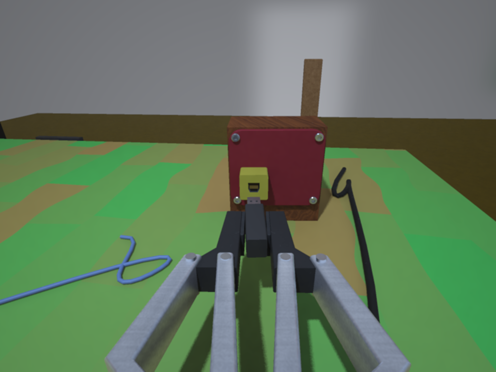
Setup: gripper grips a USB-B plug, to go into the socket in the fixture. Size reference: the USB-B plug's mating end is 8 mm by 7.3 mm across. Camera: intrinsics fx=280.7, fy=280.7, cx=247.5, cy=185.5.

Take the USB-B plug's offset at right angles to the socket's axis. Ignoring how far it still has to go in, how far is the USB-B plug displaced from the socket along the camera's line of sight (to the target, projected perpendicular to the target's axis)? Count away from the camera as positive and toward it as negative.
-3.8 mm
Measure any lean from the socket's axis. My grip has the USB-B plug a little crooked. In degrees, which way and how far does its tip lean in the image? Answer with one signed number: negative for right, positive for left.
2°
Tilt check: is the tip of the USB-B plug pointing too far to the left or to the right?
left
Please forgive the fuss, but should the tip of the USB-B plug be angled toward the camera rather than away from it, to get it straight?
No
